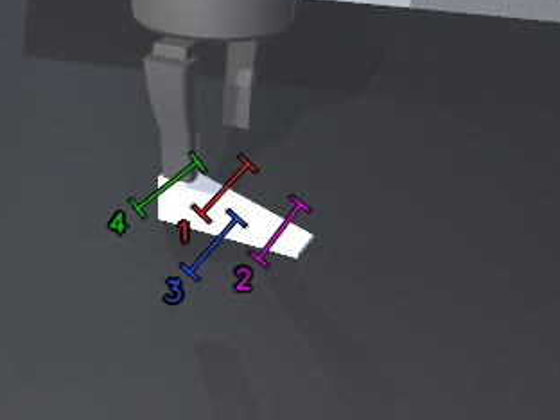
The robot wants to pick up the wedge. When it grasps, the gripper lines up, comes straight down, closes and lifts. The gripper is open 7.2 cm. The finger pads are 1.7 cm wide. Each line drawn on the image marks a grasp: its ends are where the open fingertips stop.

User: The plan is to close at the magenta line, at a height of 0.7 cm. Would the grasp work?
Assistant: Yes
